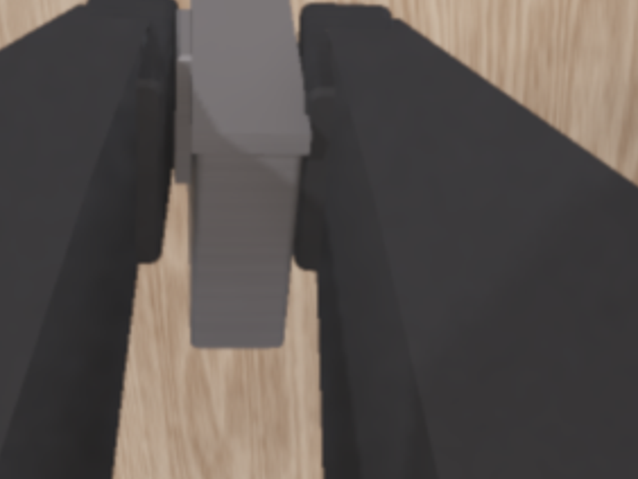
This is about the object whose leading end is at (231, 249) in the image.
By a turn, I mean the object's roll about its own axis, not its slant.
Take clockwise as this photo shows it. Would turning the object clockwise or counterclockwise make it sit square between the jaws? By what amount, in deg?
Clockwise, 3.9°
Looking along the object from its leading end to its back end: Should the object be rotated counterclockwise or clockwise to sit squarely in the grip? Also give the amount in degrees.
Counterclockwise, 3.9°
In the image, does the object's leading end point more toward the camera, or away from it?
Away
